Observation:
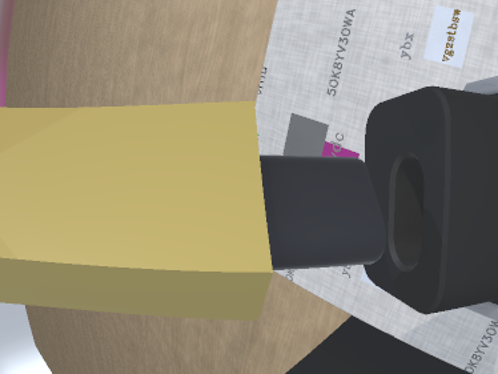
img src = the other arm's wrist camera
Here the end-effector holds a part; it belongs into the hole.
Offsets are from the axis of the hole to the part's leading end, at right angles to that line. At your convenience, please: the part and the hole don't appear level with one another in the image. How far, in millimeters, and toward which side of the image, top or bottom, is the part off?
Toward the top, 1 mm
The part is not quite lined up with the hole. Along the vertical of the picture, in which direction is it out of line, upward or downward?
Upward
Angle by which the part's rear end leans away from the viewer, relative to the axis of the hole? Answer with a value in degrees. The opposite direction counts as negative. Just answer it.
0.4
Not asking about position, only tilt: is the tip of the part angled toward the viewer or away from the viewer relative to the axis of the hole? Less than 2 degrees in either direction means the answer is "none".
none
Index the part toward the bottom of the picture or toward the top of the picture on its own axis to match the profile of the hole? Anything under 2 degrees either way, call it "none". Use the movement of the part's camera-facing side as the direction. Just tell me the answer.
down
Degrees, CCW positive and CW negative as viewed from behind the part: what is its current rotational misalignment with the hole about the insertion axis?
40.0°
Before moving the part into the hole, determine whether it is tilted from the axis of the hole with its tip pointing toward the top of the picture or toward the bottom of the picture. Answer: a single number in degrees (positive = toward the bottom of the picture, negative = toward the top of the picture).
-0.6
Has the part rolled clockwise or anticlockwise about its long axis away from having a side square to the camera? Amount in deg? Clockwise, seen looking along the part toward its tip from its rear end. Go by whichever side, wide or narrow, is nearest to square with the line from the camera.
anticlockwise, 33.6 degrees
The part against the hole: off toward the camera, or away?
toward the camera
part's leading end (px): (366, 208)
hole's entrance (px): (404, 212)
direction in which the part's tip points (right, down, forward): [0.95, 0.02, 0.30]
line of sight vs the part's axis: 66.3 degrees
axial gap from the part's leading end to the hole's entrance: 13 mm
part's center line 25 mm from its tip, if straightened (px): (228, 208)
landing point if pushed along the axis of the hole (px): (426, 206)
